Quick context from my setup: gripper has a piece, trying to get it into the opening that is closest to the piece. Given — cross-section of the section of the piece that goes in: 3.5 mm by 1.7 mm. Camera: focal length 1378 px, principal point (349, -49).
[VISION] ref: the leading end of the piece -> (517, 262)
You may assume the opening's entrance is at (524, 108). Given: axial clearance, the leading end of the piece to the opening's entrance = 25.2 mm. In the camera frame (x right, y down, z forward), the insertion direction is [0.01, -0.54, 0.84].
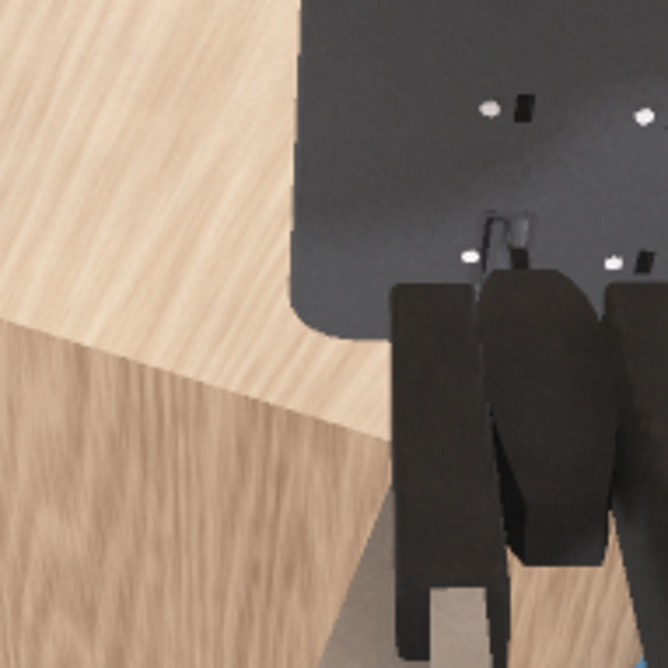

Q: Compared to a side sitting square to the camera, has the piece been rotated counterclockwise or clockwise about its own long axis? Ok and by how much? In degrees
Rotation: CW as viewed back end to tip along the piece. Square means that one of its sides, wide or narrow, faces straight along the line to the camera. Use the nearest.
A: Hard to tell from this view: somewhere between 25.0° clockwise and 9.0° counterclockwise. A closer look or another angle would help.

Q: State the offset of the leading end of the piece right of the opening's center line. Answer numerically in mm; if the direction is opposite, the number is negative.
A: -3

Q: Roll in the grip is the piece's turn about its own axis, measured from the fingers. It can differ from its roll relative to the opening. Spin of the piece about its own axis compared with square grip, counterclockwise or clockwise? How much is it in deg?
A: Unclear from this view: probably between 9.0° clockwise and 25.0° counterclockwise. I'd look again from closer, or from another side.

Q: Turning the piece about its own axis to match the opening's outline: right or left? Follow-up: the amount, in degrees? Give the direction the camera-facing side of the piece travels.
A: Can't tell exactly from this view: probably between 16.0° left and 17.0° right. I'd look again from closer, or from another side.

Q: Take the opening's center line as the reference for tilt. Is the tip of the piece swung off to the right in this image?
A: No.

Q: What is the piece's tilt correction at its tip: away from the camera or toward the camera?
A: The tip needs 10.8° toward the camera.

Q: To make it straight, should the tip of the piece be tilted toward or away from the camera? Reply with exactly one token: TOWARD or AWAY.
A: TOWARD

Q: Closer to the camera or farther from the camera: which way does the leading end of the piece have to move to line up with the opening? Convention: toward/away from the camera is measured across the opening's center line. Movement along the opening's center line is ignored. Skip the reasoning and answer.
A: farther

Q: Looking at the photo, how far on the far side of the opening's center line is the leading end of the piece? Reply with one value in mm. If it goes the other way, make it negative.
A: -2

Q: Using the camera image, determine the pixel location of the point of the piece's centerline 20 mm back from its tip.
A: (541, 403)

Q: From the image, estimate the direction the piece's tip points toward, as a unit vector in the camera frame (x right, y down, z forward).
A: [0.01, -0.37, 0.93]

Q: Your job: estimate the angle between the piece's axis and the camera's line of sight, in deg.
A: 34.8

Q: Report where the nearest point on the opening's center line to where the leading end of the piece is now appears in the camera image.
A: (549, 275)

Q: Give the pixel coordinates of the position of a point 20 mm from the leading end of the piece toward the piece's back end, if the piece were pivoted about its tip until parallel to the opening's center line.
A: (538, 437)

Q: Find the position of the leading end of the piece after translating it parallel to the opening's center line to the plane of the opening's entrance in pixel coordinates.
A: (496, 96)
